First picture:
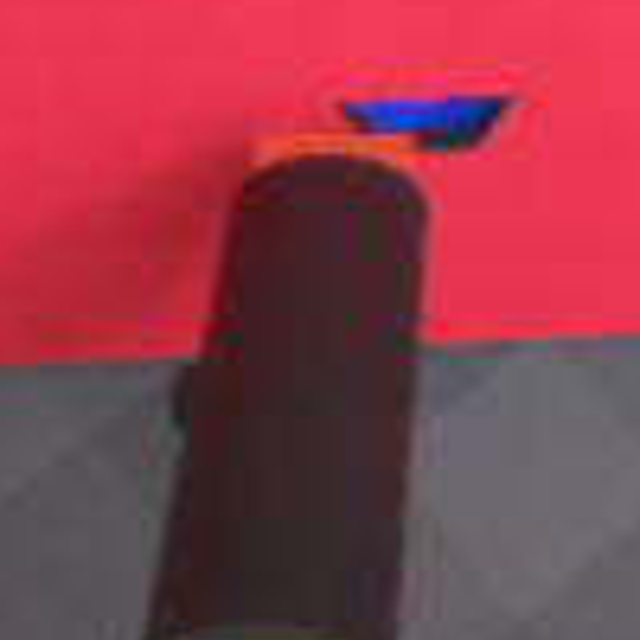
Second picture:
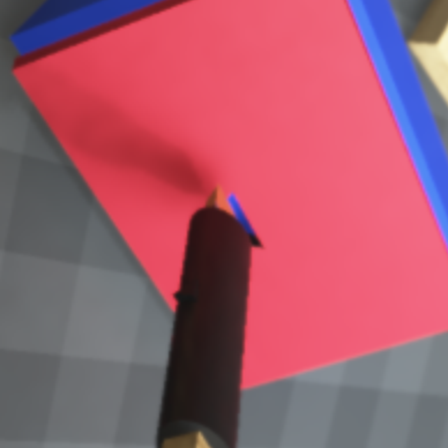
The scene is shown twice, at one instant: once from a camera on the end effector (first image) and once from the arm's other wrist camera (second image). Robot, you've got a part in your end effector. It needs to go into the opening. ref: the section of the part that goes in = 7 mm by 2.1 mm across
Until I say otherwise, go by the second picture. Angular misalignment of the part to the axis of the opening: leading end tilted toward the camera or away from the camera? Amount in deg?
Away, 4.6 degrees
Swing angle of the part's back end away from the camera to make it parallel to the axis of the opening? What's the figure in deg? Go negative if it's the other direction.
4.6
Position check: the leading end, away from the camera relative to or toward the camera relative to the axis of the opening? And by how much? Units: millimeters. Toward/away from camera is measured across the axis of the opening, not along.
Toward, 3.9 mm
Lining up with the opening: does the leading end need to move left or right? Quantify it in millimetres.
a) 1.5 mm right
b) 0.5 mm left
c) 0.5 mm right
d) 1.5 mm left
a
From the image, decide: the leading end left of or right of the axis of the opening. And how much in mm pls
Left, 1.5 mm
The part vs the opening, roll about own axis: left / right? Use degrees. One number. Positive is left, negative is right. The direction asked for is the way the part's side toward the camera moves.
0.0
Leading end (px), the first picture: (337, 151)
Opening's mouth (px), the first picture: (425, 126)
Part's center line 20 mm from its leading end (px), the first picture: (302, 407)
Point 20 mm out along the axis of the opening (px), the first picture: (448, 370)
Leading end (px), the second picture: (223, 211)
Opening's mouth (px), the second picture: (237, 225)
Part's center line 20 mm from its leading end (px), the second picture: (209, 332)
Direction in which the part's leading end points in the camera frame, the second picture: [0.01, -0.72, 0.70]
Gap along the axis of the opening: 2.7 mm
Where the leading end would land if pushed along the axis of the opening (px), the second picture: (224, 196)
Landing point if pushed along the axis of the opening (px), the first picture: (336, 122)
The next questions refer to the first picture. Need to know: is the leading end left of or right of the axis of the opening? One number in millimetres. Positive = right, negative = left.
-4.2
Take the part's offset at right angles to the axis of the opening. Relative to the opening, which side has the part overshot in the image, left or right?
Left
